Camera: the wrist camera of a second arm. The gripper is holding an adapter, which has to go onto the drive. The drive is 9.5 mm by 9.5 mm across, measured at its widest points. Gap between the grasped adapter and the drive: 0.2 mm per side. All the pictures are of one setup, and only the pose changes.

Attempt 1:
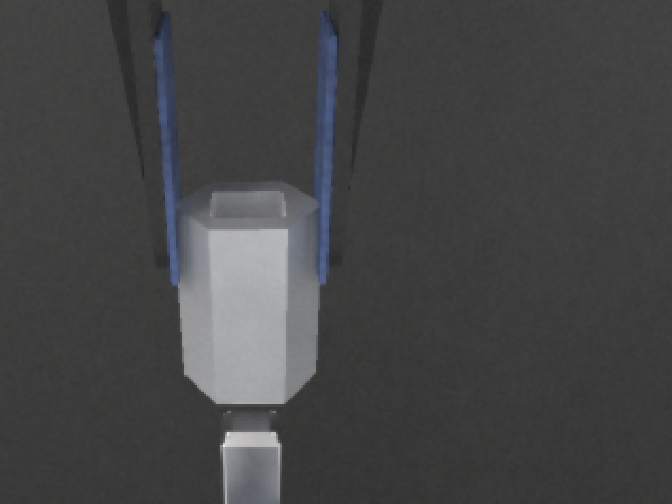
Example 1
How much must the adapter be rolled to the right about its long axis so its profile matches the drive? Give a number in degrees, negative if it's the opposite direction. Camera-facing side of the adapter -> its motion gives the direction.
0
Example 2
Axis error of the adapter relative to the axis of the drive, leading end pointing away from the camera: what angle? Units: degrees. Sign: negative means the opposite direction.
0

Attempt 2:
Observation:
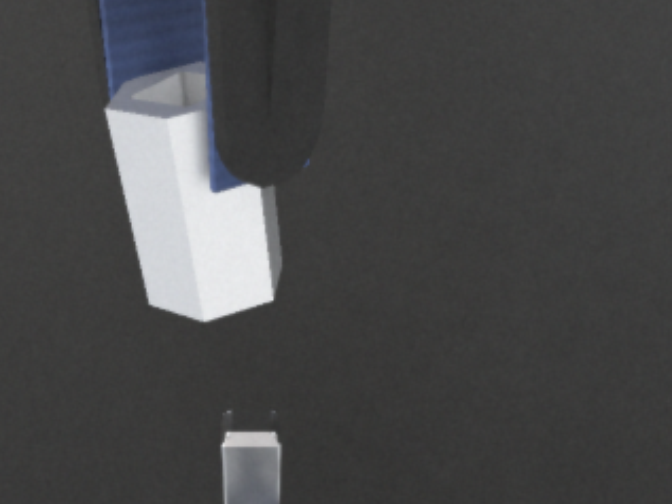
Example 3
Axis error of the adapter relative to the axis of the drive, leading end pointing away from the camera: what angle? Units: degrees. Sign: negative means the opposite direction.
3
